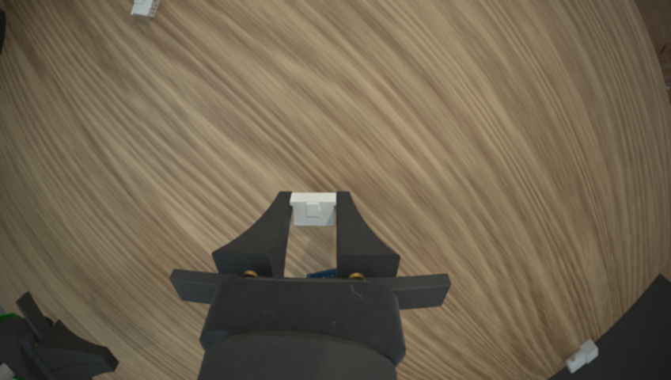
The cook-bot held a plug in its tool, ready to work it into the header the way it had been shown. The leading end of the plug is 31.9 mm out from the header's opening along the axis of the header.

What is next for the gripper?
Tilt the plug's back end 12.9 degrees left and 17.3 degrees to the far side, pivoting on its leading end. Move the plug 4.2 mm left and 3.8 mm to the near side. Then push it straight in.

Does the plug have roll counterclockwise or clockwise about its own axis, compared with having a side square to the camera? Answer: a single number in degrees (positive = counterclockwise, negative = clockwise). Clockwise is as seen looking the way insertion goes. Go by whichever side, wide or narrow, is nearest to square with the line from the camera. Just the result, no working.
-4.9

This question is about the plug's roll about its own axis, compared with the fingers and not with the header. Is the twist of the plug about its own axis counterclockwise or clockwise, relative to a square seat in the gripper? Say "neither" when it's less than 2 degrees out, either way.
neither
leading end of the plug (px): x=314, y=221
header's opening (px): x=326, y=276
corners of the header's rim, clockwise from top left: x=309, y=275, x=345, y=267, x=345, y=276, x=307, y=284
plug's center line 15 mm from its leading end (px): x=313, y=197
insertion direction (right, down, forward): [0.29, 0.91, 0.30]
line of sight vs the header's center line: 55.9 degrees
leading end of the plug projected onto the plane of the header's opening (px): x=332, y=270
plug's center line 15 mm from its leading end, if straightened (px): x=305, y=195
